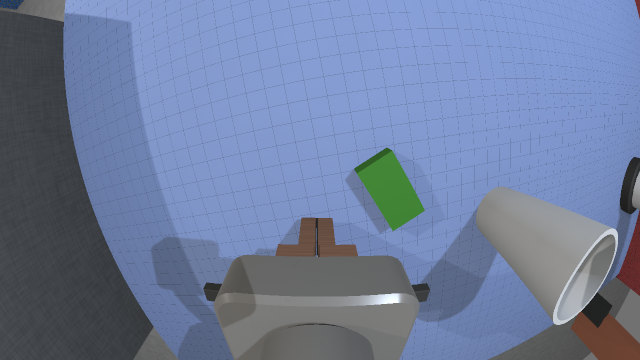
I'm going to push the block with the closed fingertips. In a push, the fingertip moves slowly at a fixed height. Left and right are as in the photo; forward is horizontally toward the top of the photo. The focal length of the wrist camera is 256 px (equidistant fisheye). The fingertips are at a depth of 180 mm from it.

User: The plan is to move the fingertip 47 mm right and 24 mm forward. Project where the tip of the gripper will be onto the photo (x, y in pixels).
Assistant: [384, 193]

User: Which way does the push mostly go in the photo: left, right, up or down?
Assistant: right

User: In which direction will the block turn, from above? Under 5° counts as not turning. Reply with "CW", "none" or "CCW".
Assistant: none

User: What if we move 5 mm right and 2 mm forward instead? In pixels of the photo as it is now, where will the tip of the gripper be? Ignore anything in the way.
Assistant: [323, 222]

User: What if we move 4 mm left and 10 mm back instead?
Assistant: [310, 237]

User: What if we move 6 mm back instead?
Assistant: [316, 233]
